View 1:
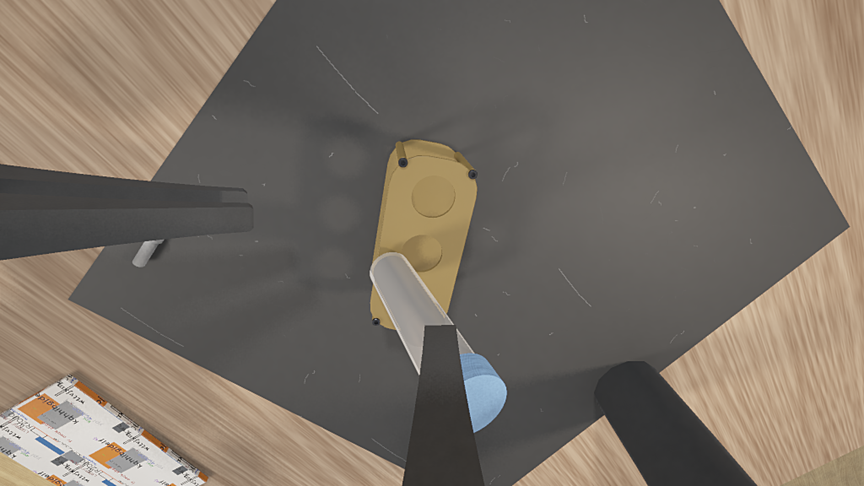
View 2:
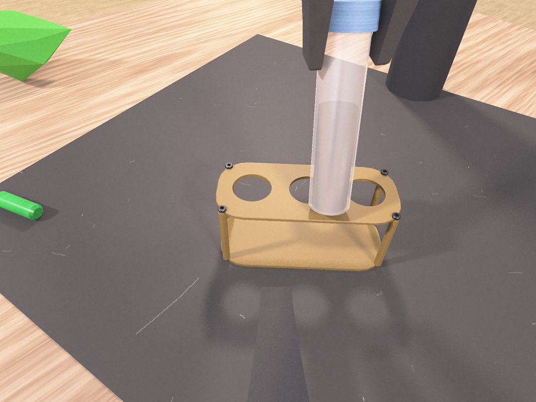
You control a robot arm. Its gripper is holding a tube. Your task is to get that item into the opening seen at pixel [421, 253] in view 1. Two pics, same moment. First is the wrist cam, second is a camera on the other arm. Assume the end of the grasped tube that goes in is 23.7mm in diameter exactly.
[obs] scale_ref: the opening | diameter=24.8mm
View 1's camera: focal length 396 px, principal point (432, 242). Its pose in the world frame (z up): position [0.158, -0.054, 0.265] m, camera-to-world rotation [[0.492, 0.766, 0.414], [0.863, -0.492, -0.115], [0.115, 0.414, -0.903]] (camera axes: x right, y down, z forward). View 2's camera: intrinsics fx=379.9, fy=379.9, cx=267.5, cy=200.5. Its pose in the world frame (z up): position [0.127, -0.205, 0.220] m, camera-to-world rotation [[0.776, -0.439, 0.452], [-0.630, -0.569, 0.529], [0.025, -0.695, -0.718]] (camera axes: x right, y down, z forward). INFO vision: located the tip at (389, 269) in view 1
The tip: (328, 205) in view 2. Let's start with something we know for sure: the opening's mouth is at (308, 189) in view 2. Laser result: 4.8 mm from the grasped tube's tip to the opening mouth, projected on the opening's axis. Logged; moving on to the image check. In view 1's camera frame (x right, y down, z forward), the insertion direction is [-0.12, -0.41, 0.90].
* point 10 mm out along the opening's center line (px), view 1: (423, 261)
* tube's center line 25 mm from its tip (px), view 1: (402, 291)
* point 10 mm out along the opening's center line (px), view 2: (310, 177)
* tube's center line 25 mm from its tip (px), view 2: (332, 167)
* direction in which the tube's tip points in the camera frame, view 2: [0.00, 0.86, 0.51]
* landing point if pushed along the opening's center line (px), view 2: (327, 211)
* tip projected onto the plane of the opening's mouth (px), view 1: (389, 265)
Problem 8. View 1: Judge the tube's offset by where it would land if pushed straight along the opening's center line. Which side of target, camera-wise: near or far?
Far.
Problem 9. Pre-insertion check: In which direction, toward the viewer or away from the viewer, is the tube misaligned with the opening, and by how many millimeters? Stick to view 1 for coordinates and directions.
Away from the viewer, 5.3 mm
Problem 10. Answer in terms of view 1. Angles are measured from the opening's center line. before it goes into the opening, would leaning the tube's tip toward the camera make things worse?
yes
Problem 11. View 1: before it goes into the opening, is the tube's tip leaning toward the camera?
yes
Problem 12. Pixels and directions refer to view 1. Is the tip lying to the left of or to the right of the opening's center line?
left
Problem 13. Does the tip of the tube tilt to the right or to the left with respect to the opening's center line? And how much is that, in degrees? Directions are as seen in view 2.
4° right
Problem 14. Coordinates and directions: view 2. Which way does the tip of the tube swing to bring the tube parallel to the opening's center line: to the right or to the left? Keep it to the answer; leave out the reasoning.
left
